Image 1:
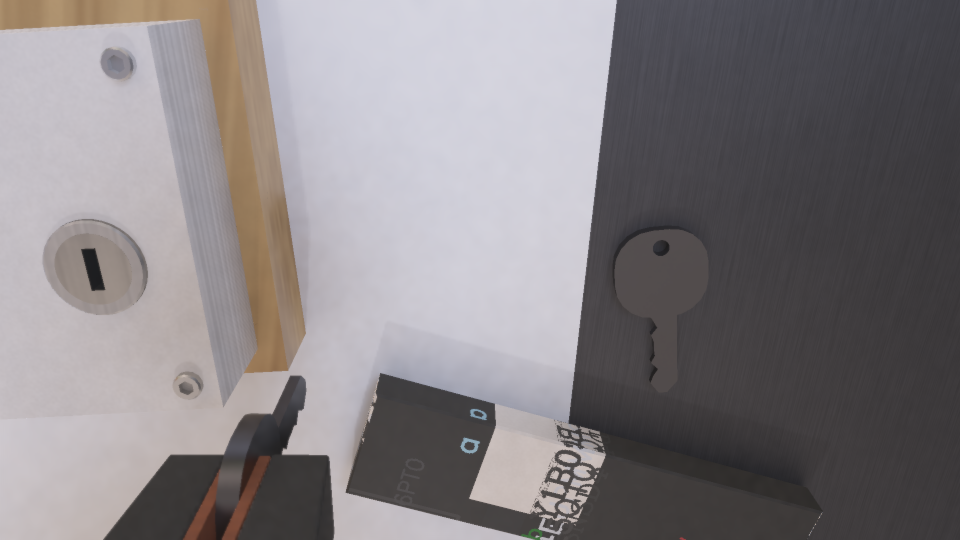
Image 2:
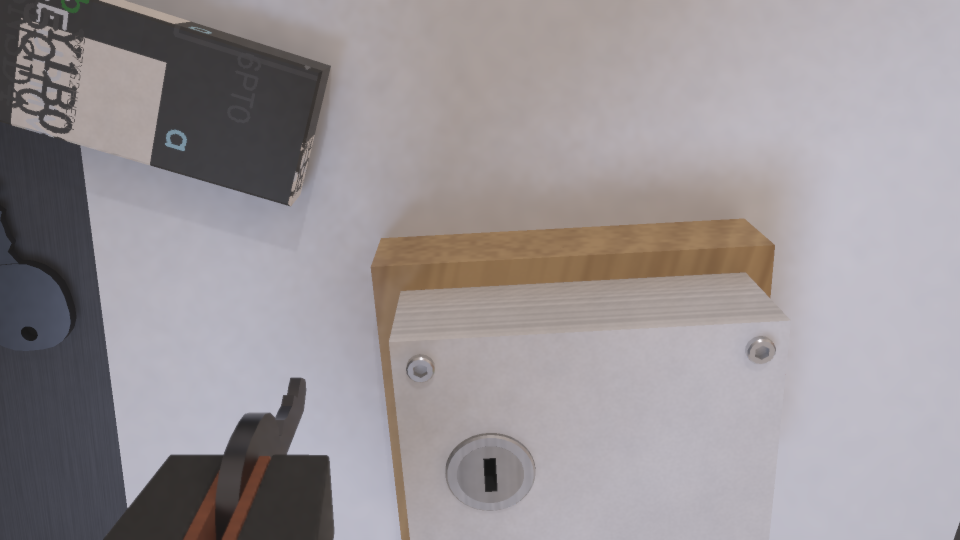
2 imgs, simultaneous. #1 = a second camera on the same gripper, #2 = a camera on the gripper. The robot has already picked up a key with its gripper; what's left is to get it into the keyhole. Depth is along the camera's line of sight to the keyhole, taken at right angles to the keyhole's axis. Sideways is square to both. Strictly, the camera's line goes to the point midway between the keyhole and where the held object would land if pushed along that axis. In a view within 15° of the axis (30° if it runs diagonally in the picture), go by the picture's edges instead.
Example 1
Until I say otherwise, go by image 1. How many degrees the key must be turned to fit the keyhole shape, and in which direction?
4° counterclockwise
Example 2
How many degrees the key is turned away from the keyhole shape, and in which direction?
4° clockwise
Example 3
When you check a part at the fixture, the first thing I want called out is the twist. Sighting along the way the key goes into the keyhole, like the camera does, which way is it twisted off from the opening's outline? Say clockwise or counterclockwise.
clockwise
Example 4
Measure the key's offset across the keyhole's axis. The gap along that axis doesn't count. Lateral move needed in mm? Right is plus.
-41.0 mm
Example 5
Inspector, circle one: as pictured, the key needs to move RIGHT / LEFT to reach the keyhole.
Left
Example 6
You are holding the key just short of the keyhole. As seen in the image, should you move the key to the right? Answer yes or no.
No
